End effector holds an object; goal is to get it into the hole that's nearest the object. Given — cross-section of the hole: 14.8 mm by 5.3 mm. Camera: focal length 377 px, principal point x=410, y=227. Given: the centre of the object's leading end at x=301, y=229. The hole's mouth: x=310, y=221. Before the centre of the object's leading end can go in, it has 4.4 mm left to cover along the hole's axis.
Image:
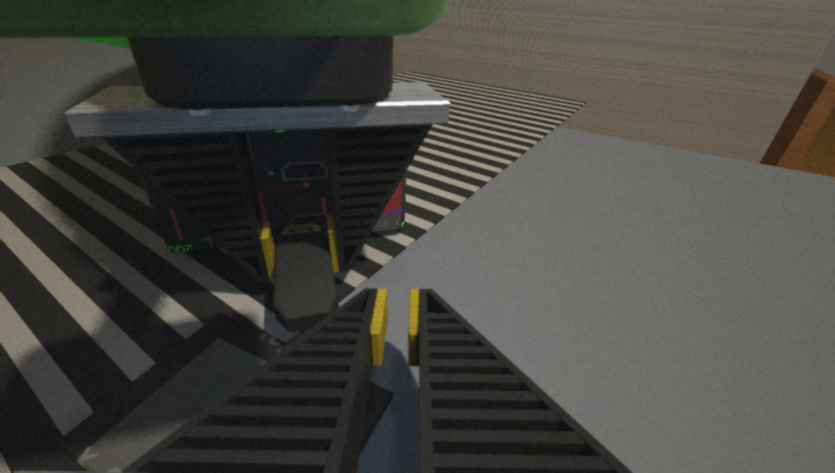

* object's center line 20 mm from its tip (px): x=303, y=260
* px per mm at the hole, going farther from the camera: 2.2
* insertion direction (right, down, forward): [-0.24, -0.53, 0.81]
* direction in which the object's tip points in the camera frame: [-0.28, -0.51, 0.81]
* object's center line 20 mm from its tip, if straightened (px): x=301, y=261
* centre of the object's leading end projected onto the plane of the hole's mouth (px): x=301, y=223
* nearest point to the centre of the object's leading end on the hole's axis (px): x=311, y=227
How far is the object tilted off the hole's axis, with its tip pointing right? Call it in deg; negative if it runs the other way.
-2
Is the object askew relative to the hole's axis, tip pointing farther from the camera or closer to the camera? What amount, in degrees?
1° farther
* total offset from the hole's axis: 3.8 mm
